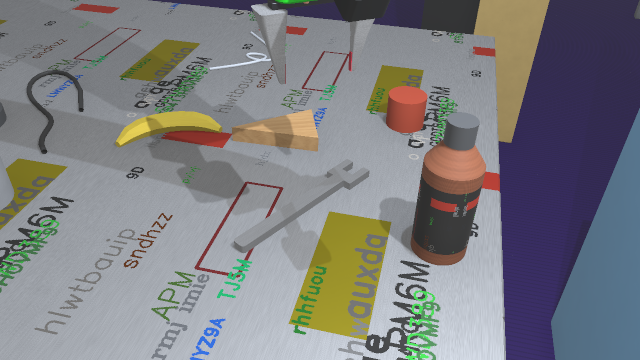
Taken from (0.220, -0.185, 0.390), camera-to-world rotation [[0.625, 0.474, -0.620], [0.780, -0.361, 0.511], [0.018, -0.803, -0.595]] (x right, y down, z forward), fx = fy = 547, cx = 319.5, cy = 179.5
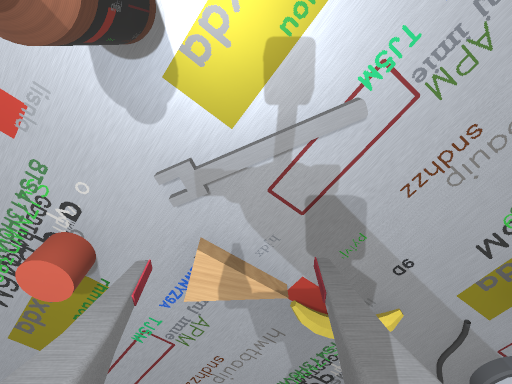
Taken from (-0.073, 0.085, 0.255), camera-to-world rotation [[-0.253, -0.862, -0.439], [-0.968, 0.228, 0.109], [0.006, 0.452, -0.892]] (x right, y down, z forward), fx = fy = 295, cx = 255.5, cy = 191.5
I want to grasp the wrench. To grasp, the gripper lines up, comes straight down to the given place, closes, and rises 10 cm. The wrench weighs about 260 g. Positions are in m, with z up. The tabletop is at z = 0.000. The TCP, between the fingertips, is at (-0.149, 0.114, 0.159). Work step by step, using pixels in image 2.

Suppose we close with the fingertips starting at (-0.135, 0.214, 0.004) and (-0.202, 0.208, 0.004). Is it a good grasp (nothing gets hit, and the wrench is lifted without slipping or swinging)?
Open fingertips: (132, 158) and (167, 217)
Their height above the table: 0.004 m
Way in: clear.
Between the pads: nothing. They close 0.009 m to the side of it.
Answer: No.
